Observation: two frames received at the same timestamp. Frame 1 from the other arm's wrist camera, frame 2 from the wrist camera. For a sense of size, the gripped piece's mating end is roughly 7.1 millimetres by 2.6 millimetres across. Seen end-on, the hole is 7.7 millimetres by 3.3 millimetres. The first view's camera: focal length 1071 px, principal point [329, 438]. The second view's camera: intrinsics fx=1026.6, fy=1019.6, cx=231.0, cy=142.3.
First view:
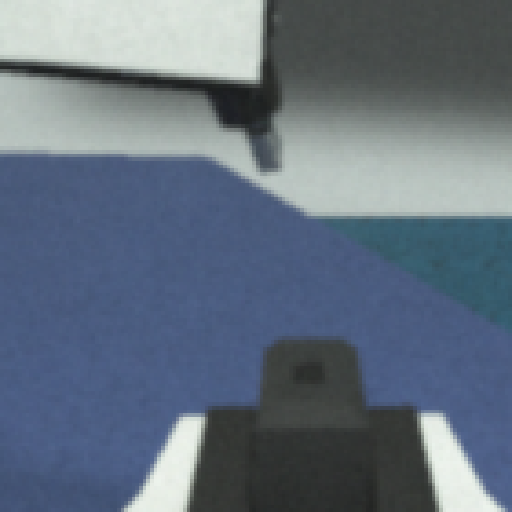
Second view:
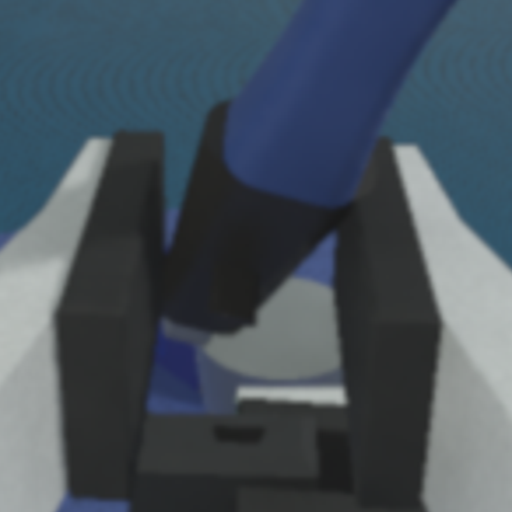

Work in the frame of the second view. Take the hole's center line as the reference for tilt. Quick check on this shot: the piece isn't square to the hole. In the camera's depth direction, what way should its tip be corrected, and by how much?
Toward the camera, 18°

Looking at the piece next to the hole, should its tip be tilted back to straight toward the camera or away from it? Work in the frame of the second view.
Its tip should be tilted back toward the camera.

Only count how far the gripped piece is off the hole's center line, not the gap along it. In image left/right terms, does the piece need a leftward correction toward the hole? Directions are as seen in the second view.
No

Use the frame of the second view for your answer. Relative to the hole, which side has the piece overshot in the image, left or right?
Left

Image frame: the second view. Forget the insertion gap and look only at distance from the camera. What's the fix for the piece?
Move it away from the camera.

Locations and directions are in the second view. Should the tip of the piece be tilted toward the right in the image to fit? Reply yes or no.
yes

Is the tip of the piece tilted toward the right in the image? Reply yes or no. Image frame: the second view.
no

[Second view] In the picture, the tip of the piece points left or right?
left
